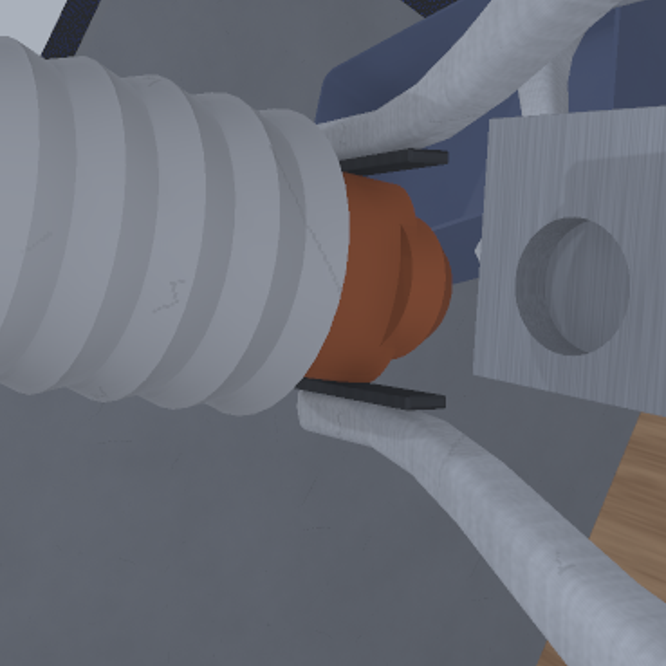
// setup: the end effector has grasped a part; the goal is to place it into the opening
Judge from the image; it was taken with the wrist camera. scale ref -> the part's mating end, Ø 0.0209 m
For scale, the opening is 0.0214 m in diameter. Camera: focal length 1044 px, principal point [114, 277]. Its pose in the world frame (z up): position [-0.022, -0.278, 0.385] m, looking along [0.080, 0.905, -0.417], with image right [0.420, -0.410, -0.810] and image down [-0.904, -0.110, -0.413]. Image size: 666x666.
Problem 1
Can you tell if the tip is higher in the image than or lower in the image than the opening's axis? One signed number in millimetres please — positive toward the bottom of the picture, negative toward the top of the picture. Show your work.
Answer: Tip at [413, 290], opening at [569, 286]
Gap along the axis ≈ 29.6 mm
Pushed straight in, it lands at [560, 291]
Its miss has a component of 4.8 px toward the bottom of the picture
Scale that way ≈ 6.46 px/mm
Offset = 4.8 / 6.46 = 0.7 mm
Answer: 0.7
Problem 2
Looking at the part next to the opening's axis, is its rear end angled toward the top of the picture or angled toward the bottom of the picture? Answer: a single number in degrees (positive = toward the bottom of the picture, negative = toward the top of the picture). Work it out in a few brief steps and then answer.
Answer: Tip at [413, 290]
50 mm back along its center line: [101, 234]
If it were straight, that would be at [96, 289]
The difference has a component of 54.4 px toward the top of the picture
At about 8.19 px/mm, that's 54.4 / 8.19 = 6.6 mm
Its rear end leans asin(6.6 / 50) = 8° that way, so its tip points toward the bottom of the picture
Answer: -8
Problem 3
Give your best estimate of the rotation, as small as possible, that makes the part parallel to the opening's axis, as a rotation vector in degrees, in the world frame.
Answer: [1, -8, 0]
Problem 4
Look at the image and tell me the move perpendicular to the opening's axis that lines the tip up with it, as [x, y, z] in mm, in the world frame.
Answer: [0.9, -1.6, 0.3]
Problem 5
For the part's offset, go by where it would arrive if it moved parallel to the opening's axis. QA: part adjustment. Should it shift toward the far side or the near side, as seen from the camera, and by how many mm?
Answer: Near side, 1.7 mm
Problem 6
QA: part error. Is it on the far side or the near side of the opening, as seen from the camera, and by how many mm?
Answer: Far side, 1.7 mm
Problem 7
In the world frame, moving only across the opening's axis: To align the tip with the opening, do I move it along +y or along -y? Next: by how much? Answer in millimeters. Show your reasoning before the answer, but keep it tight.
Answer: Move toward the bottom of the picture ≈ -0.7 mm, along [-0.91, -0.12, -0.40]
Move to the far side ≈ -1.7 mm, along [-0.12, 0.99, -0.02]
y: -0.7 × -0.12 + -1.7 × 0.99 = -1.6 mm
Answer: 1.6 mm -y
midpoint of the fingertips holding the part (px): [311, 278]
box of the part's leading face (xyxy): [377, 238, 452, 343]
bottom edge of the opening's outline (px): [569, 355]
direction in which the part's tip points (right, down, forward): [0.89, 0.14, 0.44]
